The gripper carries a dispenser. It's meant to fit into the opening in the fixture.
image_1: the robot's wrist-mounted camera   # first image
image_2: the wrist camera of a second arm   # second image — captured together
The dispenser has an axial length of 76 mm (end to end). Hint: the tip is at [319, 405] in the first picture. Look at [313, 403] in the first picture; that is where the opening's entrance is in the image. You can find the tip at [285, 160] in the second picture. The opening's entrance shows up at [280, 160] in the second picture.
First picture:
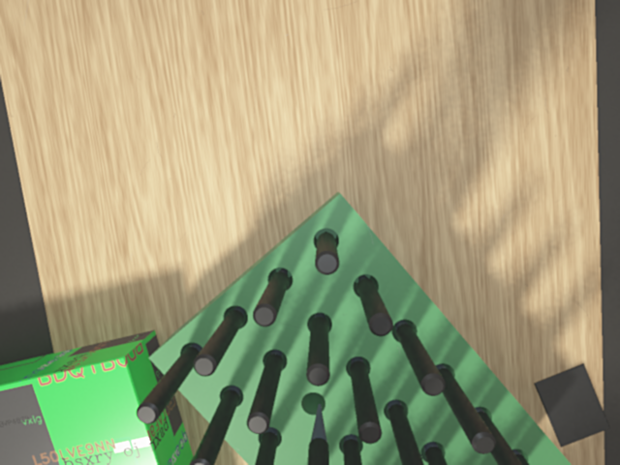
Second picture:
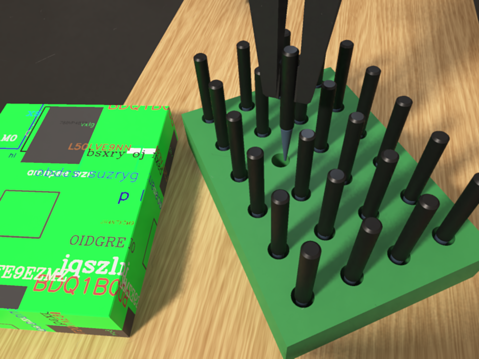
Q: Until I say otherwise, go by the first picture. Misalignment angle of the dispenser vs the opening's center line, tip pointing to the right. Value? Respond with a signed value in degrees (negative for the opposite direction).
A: 0
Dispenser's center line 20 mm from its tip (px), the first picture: [319, 432]
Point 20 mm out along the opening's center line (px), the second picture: [281, 137]
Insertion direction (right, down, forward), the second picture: [0.06, 0.61, 0.79]
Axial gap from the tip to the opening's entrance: 1.1 mm
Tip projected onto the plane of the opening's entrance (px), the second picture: [285, 161]
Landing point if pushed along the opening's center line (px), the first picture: [319, 404]
